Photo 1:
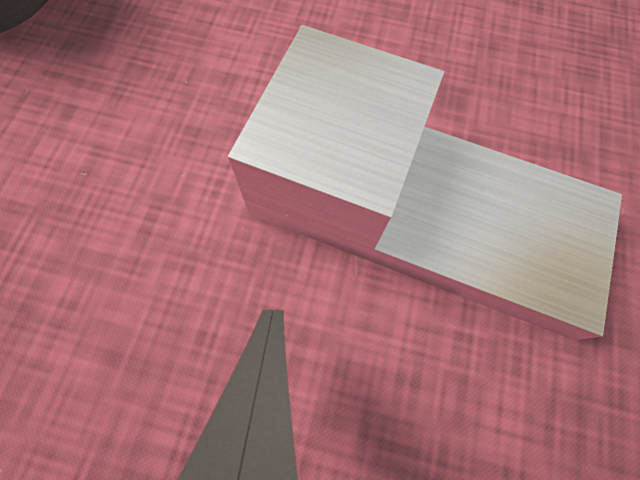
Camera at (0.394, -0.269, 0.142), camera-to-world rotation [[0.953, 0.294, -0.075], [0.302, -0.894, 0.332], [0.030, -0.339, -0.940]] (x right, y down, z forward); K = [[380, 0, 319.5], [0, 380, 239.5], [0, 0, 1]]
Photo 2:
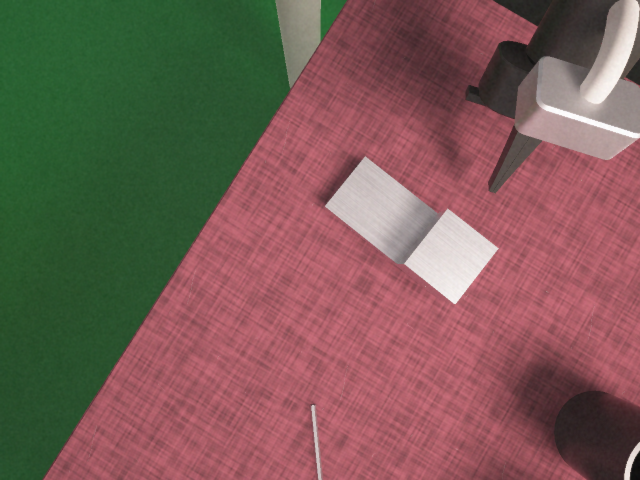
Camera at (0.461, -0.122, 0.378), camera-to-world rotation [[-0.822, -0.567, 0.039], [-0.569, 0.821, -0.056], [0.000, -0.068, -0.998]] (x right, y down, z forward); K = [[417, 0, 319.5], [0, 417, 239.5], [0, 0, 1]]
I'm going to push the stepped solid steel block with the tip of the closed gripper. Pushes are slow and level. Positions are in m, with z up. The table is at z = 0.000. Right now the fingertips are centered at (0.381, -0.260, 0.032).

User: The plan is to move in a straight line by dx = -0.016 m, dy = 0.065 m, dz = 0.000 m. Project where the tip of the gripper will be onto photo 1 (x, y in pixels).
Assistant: (294, 131)

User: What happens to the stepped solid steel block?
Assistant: It slides, and turns clockwise by about 20° (seen from above).
